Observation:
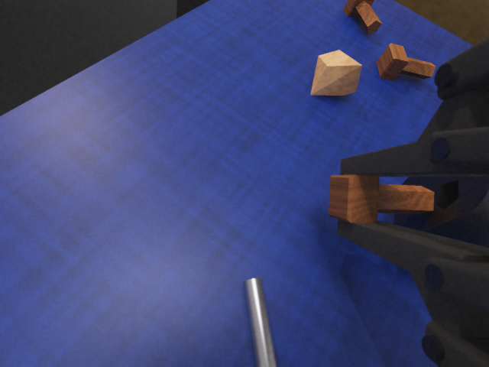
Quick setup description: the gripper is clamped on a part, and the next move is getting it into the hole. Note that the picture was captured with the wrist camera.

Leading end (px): (424, 200)
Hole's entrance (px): (445, 195)
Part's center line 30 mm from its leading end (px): (351, 197)
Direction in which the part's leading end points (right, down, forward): [0.99, 0.05, 0.15]
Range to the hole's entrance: 12.6 cm
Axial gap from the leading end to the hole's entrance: 2.1 mm
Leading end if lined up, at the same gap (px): (440, 193)
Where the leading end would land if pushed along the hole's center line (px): (429, 202)
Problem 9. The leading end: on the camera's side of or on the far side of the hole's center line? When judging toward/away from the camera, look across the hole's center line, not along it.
Far side
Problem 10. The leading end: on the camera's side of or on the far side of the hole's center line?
Far side
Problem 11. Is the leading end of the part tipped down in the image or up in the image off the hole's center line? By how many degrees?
Up, 19°
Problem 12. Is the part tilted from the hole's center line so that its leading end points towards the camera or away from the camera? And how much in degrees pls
Away, 15°
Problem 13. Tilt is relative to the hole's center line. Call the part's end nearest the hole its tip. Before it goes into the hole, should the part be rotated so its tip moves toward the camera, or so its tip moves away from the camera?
It should be rotated so its tip moves toward the camera.
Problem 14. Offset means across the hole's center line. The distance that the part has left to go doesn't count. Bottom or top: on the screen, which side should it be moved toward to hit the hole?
top
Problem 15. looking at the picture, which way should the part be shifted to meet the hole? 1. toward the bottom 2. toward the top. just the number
2
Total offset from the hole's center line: 7.8 mm
